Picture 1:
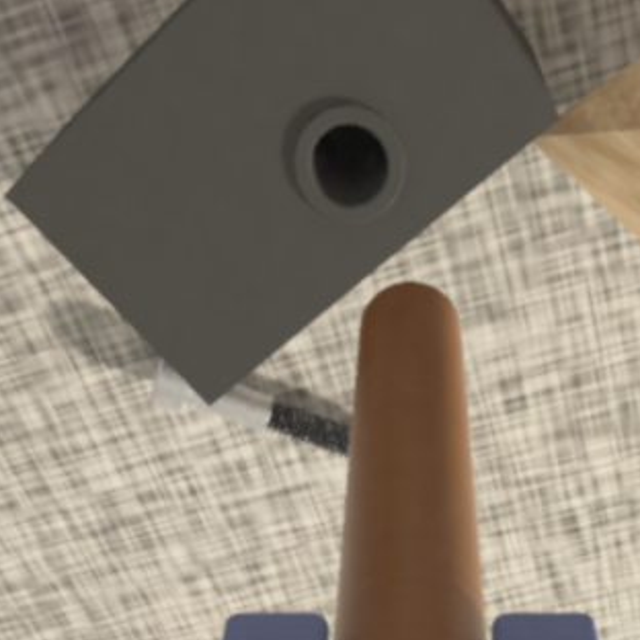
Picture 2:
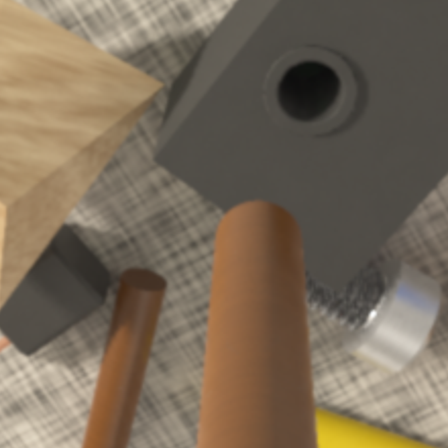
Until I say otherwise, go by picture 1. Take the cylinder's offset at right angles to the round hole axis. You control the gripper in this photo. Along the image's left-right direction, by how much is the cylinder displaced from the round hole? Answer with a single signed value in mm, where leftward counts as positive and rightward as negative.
-11.8 mm
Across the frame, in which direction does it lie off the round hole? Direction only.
right
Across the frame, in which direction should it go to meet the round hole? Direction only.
left
